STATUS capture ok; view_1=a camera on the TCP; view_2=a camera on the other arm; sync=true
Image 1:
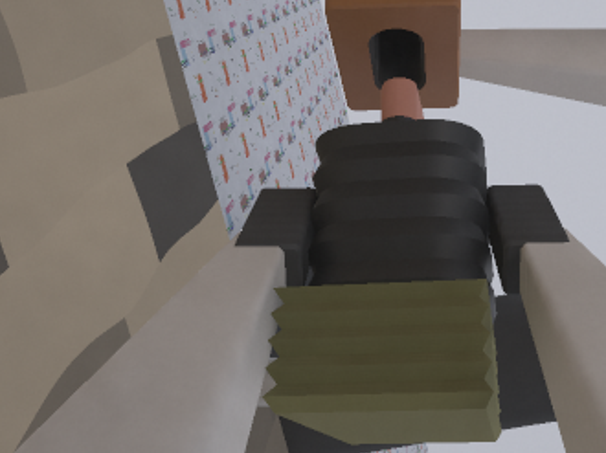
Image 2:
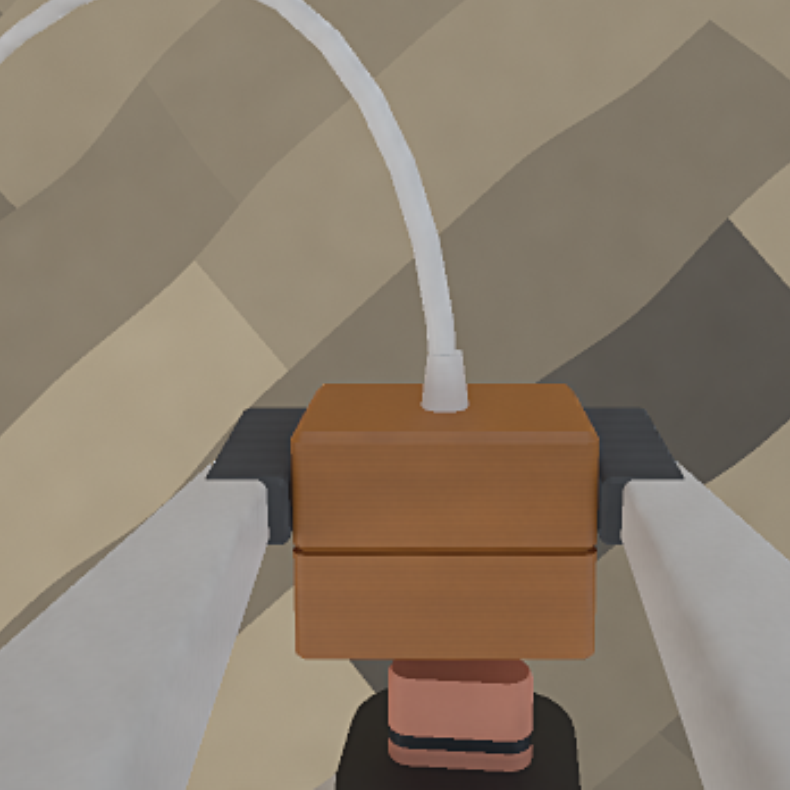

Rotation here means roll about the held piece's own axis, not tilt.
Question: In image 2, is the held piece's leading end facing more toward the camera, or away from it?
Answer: toward

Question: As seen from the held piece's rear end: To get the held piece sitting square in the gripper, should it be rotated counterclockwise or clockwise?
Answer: clockwise
